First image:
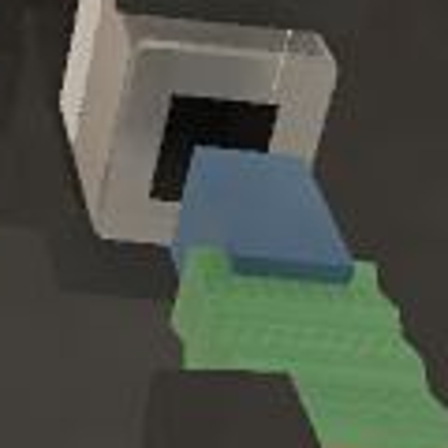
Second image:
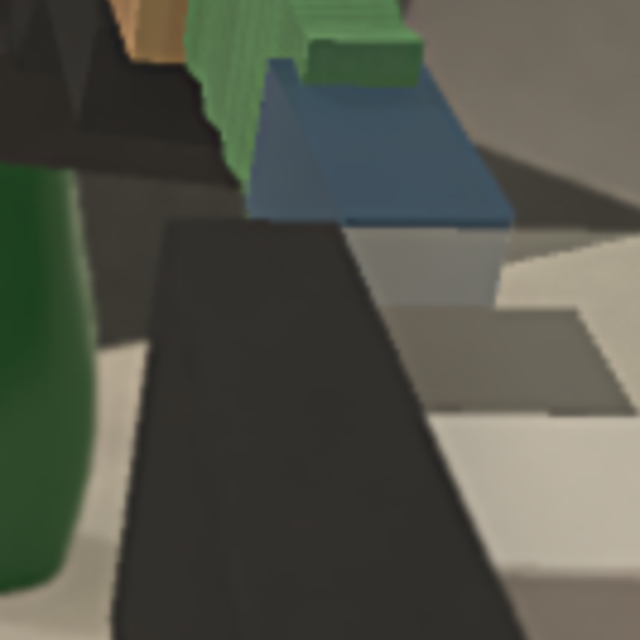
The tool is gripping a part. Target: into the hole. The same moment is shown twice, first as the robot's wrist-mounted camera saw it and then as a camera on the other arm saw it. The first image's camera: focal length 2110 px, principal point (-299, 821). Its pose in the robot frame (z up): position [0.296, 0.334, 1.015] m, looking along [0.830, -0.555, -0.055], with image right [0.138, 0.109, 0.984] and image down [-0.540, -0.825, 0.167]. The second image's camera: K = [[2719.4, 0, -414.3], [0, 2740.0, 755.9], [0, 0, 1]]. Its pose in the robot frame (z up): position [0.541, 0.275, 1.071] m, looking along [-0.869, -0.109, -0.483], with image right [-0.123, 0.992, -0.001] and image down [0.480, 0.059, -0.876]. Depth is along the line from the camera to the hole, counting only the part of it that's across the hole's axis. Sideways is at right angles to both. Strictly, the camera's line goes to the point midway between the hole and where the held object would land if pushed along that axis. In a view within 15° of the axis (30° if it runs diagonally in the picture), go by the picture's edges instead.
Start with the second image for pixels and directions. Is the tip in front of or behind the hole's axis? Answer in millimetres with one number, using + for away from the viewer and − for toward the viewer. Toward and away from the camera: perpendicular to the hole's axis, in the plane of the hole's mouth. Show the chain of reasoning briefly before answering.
Tip at (414, 296), hole at (459, 394)
Gap along the axis ≈ 8.1 mm
Pushed straight in, it lands at (460, 391)
Its miss has a component of 2.4 px toward the viewer
Scale that way ≈ 22.71 px/mm
Offset = 2.4 / 22.71 = 0.1 mm
Answer: -0.1
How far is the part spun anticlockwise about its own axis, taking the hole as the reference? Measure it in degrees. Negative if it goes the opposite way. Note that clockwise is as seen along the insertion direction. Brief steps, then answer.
Across its tip, its midline runs from (328, 294) to (499, 297)
Matched to the hole, that would run from (328, 294) to (499, 297)
So it's rolled about 0°
Answer: 0
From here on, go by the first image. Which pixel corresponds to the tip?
(234, 201)
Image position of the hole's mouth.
(213, 152)
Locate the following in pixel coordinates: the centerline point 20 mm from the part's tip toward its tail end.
(292, 346)
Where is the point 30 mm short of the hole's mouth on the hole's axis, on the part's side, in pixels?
(295, 358)
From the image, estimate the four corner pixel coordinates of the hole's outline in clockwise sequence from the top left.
(171, 93), (280, 104), (253, 209), (147, 199)
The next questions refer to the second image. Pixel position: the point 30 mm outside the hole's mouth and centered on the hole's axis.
(312, 90)
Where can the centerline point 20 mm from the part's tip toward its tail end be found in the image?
(316, 101)
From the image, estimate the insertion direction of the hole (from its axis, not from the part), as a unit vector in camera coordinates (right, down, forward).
[-0.03, 0.58, -0.82]
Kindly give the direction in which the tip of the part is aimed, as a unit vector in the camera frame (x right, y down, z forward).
[-0.02, 0.58, -0.81]
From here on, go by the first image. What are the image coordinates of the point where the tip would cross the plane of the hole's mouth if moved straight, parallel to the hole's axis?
(215, 152)
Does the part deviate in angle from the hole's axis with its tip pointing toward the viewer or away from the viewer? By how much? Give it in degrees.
1° toward
